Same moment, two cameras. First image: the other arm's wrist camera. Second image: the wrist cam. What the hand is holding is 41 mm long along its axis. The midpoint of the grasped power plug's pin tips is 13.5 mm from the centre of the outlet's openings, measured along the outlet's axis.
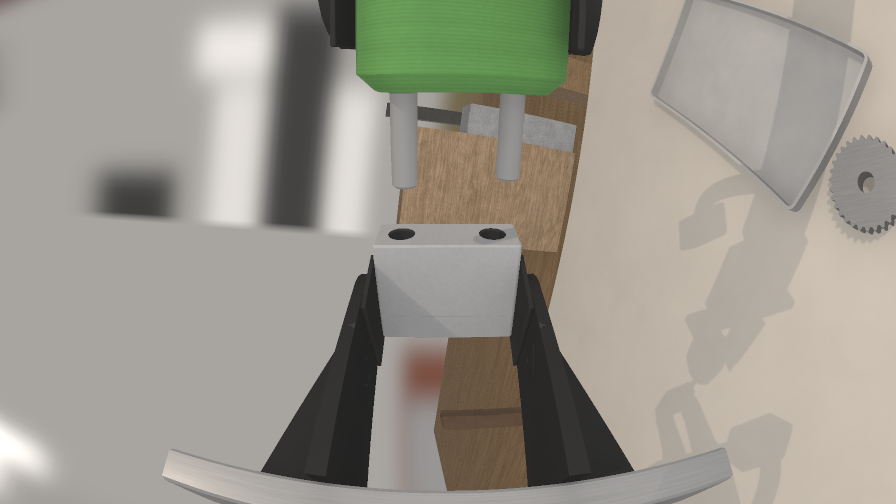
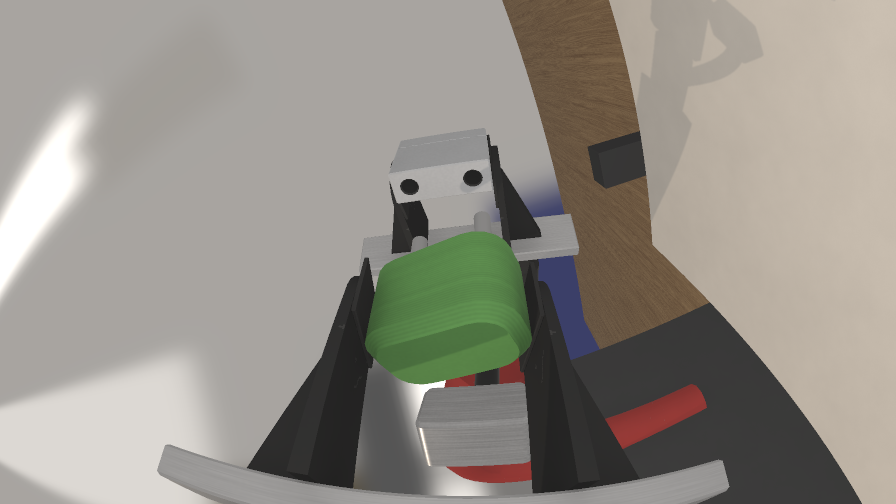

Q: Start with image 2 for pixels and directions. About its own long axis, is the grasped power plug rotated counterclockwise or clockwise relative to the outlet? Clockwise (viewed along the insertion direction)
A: counterclockwise

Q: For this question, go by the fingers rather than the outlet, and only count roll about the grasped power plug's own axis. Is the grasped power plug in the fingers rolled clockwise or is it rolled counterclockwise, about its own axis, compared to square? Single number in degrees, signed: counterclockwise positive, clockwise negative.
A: +28

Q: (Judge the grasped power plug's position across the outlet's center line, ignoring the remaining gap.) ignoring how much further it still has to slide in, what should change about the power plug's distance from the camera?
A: make it closer

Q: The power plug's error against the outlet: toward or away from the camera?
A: Away

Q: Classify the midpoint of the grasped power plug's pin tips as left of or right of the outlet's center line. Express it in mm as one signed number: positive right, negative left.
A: +3.8

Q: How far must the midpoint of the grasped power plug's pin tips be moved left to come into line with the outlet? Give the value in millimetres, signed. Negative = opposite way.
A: +3.8

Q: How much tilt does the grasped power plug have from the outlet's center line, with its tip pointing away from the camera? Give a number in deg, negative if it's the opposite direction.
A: 0

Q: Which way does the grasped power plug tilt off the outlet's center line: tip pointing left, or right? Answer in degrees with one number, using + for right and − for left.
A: -1

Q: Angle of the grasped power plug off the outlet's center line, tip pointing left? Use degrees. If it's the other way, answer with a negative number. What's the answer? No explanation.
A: +1
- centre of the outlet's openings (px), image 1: [447, 233]
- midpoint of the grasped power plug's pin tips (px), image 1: [458, 182]
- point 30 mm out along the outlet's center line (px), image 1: [446, 85]
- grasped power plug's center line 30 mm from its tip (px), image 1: [463, 8]
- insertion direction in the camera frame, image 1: [0.00, 0.88, 0.47]
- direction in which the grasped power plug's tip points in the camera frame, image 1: [-0.02, 0.88, 0.48]
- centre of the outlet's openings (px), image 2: [440, 182]
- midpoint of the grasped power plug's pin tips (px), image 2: [450, 229]
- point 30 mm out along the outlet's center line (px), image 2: [433, 250]
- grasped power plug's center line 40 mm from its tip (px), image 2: [446, 355]
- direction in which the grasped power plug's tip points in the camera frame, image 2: [0.02, -0.67, 0.74]
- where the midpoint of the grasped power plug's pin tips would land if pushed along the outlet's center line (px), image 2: [451, 201]
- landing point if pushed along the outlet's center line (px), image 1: [457, 249]

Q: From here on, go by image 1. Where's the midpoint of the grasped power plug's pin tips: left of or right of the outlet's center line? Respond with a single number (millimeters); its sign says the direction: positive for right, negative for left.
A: +2.1

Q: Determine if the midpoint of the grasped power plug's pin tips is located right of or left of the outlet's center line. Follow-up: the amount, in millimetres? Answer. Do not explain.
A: right, 2.1 mm

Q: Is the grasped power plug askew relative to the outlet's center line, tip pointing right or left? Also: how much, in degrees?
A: left, 1 deg

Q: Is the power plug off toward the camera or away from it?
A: toward

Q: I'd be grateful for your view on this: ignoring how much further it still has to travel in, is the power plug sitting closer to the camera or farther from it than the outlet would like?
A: closer
